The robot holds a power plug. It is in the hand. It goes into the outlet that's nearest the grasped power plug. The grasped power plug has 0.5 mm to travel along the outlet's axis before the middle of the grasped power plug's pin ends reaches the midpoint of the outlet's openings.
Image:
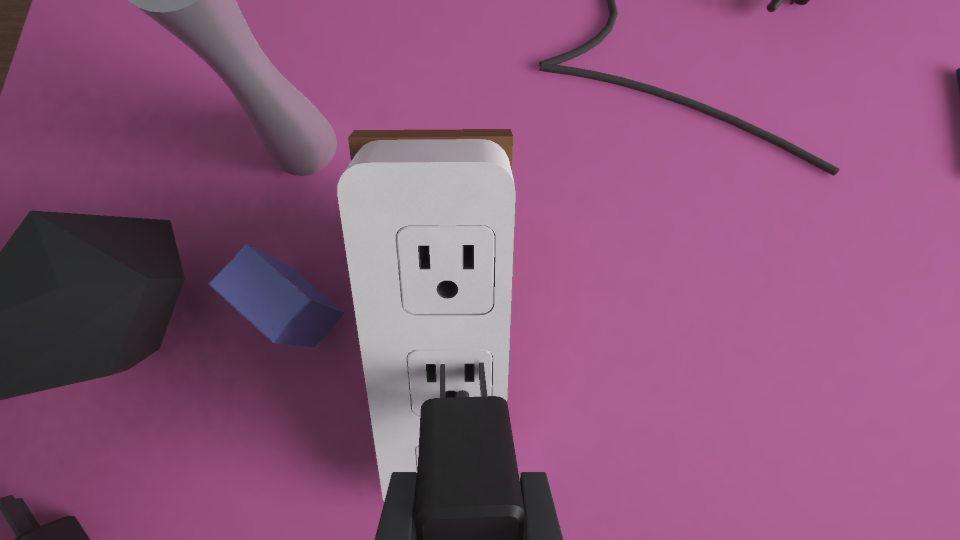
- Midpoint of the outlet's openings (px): (450, 384)
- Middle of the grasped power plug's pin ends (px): (462, 381)
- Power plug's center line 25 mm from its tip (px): (465, 442)
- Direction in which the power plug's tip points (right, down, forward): [-0.05, -0.48, 0.87]
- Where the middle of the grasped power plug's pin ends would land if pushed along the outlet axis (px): (462, 380)
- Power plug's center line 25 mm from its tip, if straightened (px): (461, 442)
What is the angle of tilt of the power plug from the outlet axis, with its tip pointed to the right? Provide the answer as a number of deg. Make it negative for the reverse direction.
-2.8
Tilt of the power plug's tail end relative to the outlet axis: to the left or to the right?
Right
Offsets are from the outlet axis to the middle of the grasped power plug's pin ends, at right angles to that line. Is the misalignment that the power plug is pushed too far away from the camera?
No
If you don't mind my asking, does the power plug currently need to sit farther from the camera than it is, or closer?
farther
